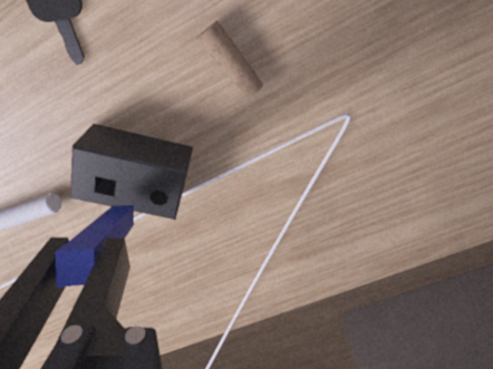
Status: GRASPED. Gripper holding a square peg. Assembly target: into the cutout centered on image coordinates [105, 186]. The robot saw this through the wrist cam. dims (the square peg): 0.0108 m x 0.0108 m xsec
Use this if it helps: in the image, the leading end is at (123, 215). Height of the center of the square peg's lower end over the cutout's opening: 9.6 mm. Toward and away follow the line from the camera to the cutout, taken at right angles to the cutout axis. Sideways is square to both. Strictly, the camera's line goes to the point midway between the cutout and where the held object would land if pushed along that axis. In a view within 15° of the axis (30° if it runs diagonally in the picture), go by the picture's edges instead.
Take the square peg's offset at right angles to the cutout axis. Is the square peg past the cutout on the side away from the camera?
Yes
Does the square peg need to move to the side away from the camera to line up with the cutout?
No
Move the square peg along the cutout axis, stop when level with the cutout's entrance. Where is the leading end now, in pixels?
(128, 204)
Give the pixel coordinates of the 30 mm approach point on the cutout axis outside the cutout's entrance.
(82, 223)
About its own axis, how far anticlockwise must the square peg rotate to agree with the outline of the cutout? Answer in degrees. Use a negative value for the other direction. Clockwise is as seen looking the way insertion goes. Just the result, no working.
-14
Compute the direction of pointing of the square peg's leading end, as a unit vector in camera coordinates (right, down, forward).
[-0.16, -0.04, 0.99]
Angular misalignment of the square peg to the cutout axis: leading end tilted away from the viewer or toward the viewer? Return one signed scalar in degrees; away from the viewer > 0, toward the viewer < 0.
27
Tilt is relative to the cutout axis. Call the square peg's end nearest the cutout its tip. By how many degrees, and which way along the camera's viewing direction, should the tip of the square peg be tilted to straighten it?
27° toward the camera
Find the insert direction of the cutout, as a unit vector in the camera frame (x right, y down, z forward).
[0.00, -0.48, 0.87]
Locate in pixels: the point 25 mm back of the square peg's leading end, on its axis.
(113, 226)
